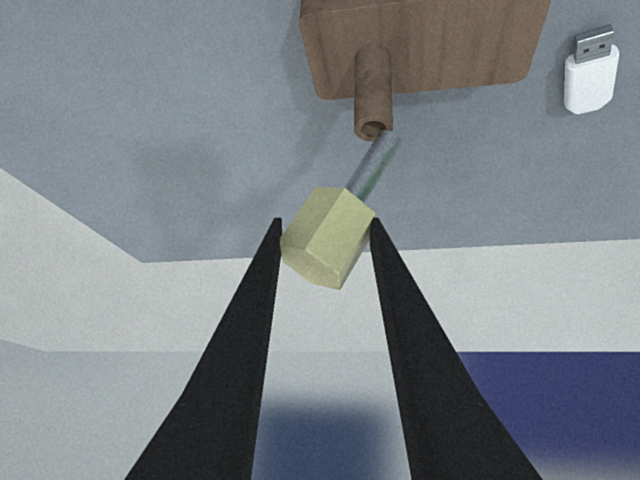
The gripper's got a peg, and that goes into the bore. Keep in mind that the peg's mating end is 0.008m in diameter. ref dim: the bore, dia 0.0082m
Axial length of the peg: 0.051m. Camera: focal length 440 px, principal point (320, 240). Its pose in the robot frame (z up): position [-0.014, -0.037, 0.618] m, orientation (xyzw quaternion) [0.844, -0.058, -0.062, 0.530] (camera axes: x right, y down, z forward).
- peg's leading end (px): (389, 139)
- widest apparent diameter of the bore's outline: 25 px
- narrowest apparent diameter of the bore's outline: 16 px
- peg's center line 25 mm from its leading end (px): (353, 197)
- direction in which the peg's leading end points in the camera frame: [0.50, -0.77, 0.40]
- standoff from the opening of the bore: 7 mm
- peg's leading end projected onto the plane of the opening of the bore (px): (389, 123)
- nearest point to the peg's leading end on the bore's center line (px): (373, 146)

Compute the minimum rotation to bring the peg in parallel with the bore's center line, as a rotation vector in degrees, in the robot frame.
[6, 27, 0]

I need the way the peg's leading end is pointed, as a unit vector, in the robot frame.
[0.45, -0.10, -0.89]

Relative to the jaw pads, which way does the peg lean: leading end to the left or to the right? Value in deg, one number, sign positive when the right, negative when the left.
30

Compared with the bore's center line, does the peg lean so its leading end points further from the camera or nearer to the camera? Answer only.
further

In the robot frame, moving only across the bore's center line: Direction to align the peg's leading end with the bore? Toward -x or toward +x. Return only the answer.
-x

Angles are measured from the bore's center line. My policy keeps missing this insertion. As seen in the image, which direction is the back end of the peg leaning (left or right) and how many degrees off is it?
Left, 27 degrees

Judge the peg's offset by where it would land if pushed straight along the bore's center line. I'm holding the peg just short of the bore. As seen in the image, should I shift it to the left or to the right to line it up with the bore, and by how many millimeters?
To the left, 5 mm

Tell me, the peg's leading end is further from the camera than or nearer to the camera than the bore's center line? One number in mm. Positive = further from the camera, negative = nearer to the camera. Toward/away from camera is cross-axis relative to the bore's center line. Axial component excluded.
-3
